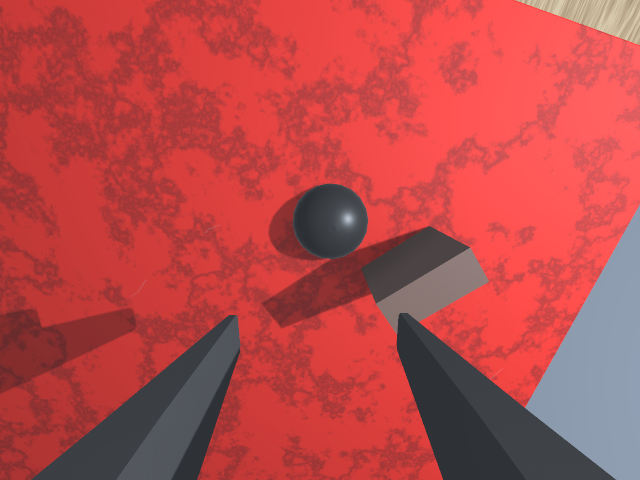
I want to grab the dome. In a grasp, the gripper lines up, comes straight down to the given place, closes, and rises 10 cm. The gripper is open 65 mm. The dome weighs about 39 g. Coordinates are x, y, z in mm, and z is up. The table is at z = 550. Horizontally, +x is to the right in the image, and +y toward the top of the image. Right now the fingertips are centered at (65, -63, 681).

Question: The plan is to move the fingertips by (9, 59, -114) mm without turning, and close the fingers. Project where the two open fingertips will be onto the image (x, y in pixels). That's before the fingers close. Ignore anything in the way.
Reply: (285, 175) and (372, 174)

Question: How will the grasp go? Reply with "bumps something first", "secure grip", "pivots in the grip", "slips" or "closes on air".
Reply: closes on air

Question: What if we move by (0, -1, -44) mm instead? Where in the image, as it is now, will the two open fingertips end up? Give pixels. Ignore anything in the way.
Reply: (260, 288) and (375, 287)

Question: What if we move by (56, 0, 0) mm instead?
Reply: (374, 330) and (531, 329)

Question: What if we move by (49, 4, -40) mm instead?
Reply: (348, 283) and (467, 282)

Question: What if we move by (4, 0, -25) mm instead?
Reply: (259, 302) and (390, 301)

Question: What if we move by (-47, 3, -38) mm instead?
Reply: (169, 286) and (291, 285)

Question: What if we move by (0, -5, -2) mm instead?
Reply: (241, 339) and (395, 337)

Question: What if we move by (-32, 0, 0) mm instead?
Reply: (160, 332) and (319, 330)
